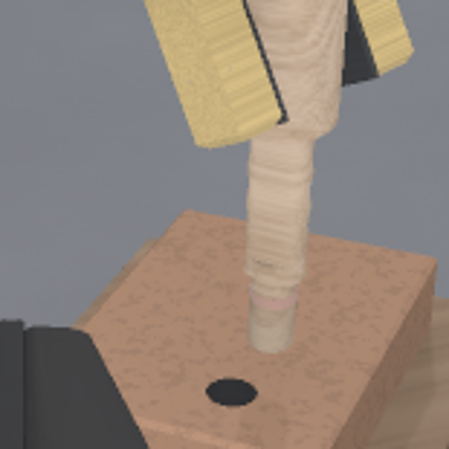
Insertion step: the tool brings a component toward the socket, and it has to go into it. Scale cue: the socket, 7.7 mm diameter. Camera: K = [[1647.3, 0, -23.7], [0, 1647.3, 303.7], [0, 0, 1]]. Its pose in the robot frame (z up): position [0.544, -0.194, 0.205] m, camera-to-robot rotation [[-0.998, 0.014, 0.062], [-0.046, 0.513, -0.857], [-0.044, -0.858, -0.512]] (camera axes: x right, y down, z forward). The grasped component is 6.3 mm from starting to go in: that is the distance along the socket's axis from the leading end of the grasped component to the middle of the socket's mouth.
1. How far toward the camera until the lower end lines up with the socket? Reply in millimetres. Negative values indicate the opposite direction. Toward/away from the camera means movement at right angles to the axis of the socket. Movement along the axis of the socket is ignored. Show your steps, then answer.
Lower end at (270, 339), socket at (231, 392)
Gap along the axis ≈ 6.3 mm
Pushed straight in, it lands at (268, 374)
Its miss has a component of 20.0 px away from the camera
Scale that way ≈ 3.62 px/mm
Offset = 20.0 / 3.62 = 5.5 mm
Final answer: 5.5
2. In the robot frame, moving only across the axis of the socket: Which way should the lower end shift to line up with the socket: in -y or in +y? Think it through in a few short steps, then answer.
Move right ≈ -5.5 mm, along [-0.99, 0.12, 0.00]
Move away from the camera ≈ -5.5 mm, along [-0.12, -0.99, 0.00]
y: -5.5 × 0.12 + -5.5 × -0.99 = 4.8 mm
Final answer: +y
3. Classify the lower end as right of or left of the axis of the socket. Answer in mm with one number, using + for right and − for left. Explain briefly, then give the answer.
Lower end at (270, 339), socket at (231, 392)
Gap along the axis ≈ 6.3 mm
Pushed straight in, it lands at (268, 374)
Its miss has a component of 36.3 px right
Scale that way ≈ 6.65 px/mm
Offset = 36.3 / 6.65 = 5.5 mm
Final answer: 5.5
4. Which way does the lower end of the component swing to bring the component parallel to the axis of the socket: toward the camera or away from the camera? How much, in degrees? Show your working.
Lower end at (270, 339)
50 mm back along its center line: (287, 47)
If it were straight, that would be at (288, 28)
The difference has a component of 16.6 px toward the camera
At about 2.78 px/mm, that's 16.6 / 2.78 = 6.0 mm
Its top leans asin(6.0 / 50) = 7° that way, so its lower end points away from the camera
Final answer: 7° toward
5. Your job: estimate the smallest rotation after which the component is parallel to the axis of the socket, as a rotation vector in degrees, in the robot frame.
[7, -1, 0]
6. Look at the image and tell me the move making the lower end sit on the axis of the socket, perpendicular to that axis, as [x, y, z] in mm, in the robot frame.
[6.1, 4.8, 0.0]
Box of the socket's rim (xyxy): [205, 378, 257, 406]
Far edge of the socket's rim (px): (232, 378)
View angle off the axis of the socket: 56°
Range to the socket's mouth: 25.3 cm
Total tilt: 7°
